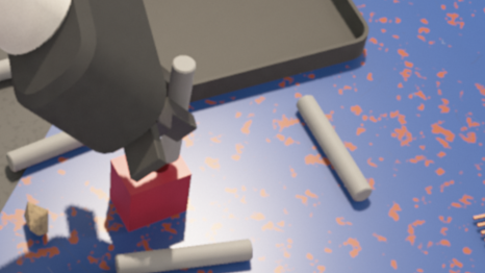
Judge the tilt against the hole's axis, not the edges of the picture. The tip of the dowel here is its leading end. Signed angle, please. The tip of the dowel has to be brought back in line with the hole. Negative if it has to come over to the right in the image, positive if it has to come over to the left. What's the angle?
-2°
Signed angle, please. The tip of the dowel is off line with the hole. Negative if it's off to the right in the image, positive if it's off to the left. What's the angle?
2°
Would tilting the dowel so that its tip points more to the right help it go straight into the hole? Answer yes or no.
yes
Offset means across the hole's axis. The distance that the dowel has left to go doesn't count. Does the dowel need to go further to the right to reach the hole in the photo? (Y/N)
N
